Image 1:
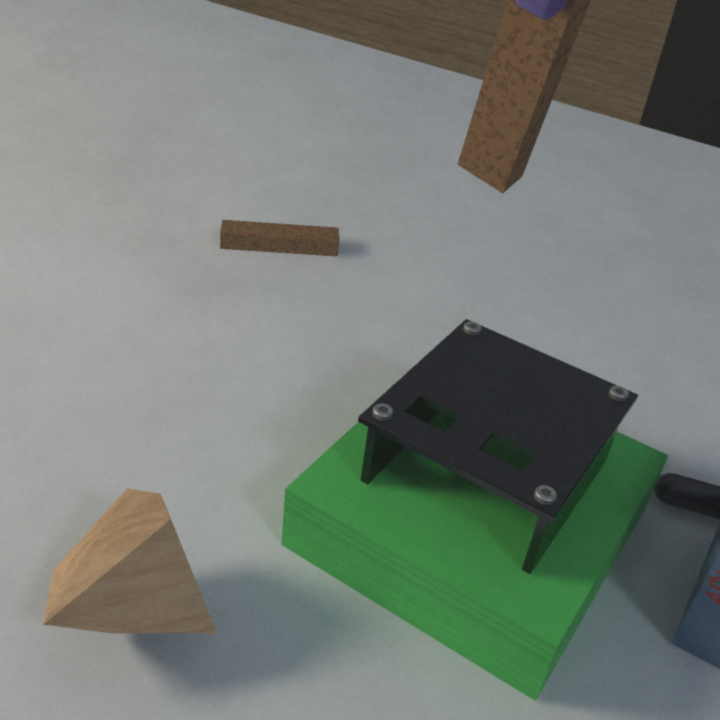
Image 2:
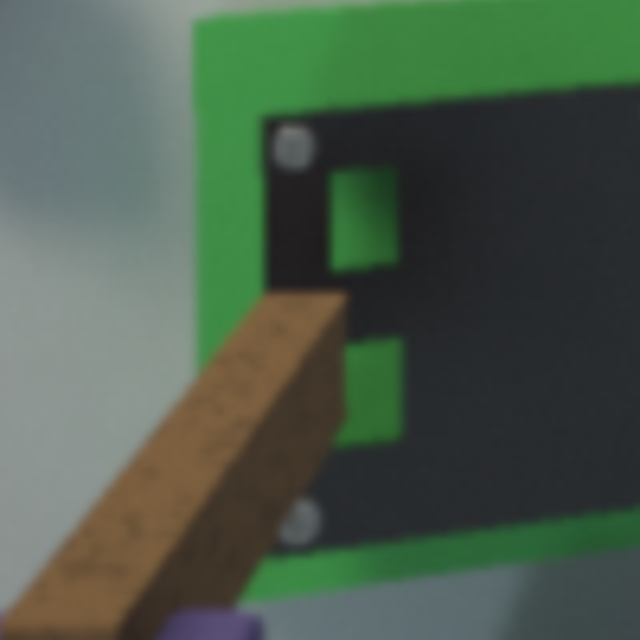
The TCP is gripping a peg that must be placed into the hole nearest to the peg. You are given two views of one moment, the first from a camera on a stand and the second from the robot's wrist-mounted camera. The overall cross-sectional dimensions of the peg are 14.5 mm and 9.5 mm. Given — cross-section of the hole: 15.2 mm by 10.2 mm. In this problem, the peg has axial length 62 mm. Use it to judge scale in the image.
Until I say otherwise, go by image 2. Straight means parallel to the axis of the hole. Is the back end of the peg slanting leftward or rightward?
It slants leftward.

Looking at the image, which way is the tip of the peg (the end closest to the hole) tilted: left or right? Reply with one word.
right
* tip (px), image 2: (306, 354)
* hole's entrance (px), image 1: (432, 413)
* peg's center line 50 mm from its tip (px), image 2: (121, 622)
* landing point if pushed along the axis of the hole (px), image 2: (364, 234)
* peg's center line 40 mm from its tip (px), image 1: (536, 36)
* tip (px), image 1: (489, 171)
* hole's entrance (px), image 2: (364, 218)
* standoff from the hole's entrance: 84.8 mm
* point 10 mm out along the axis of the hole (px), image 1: (437, 389)

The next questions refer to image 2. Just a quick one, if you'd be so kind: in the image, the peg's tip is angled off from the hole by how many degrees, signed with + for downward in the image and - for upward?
-12°

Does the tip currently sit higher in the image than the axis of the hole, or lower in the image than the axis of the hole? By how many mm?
lower, 2.5 mm

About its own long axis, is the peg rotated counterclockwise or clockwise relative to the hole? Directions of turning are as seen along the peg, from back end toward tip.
clockwise

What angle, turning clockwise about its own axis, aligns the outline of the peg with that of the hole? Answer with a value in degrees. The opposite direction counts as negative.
-3
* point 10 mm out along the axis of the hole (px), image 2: (359, 228)
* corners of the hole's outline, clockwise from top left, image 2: (330, 173), (395, 166), (397, 264), (332, 271)
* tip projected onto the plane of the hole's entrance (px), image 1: (439, 416)

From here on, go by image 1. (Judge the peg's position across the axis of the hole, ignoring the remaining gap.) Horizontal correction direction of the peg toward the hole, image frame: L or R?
L

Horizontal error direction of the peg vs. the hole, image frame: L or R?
R

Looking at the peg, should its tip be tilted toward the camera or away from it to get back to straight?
toward

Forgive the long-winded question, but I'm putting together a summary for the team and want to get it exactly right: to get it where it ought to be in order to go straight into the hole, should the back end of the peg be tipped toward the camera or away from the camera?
Away
